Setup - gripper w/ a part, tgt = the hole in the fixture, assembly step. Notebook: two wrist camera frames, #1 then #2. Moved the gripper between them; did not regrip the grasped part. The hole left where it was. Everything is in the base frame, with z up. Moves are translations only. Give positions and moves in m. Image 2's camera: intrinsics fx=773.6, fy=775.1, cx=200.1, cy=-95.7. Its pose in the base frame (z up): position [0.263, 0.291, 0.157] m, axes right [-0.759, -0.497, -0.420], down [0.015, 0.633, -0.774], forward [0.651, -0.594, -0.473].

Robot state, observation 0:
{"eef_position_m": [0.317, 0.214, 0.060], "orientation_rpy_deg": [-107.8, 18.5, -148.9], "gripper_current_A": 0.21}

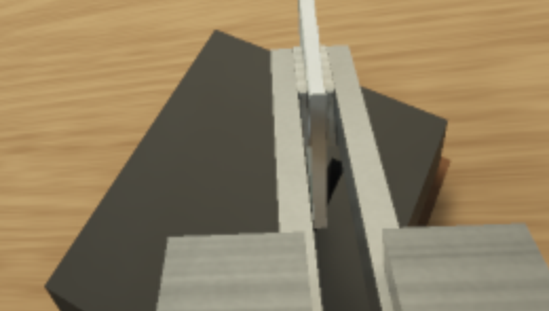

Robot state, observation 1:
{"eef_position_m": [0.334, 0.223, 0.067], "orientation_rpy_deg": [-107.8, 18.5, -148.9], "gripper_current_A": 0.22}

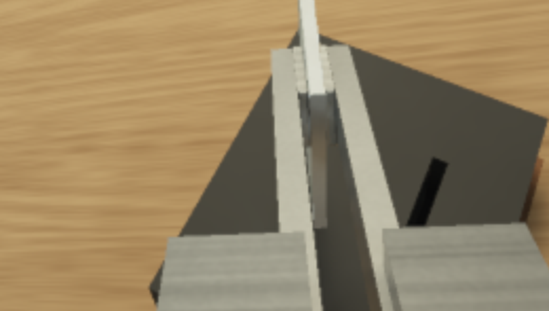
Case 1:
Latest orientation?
[-107.8, 18.5, -148.9]
